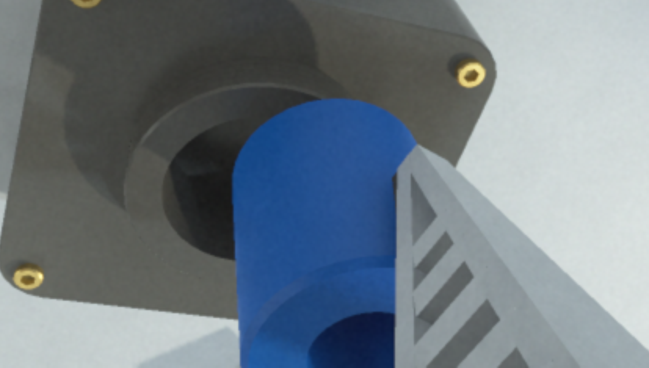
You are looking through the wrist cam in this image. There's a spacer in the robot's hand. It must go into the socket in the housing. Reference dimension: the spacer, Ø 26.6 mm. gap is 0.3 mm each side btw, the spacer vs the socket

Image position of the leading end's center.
(327, 178)
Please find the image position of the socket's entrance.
(255, 192)
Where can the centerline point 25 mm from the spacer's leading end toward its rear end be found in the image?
(361, 329)
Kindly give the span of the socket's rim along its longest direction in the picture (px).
185 px
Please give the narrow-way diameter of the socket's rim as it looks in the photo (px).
143 px
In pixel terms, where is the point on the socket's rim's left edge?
(163, 208)
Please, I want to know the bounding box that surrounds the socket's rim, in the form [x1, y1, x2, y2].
[161, 117, 345, 261]
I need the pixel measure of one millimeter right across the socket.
6.8
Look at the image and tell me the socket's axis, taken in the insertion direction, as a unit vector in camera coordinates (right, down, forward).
[-0.12, -0.43, 0.89]
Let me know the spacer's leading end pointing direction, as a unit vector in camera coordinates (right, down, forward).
[-0.12, -0.43, 0.89]
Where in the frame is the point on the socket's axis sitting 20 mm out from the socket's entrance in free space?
(264, 303)
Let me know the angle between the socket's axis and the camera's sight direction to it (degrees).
41°
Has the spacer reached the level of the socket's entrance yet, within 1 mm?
No
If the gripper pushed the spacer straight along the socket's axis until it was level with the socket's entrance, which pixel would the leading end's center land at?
(323, 157)
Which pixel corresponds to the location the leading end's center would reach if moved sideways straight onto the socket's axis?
(257, 214)
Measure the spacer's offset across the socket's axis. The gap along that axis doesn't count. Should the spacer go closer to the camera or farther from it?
Farther
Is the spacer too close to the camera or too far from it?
Too close
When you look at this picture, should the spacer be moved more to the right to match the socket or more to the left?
left
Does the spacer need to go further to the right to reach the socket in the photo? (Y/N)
N
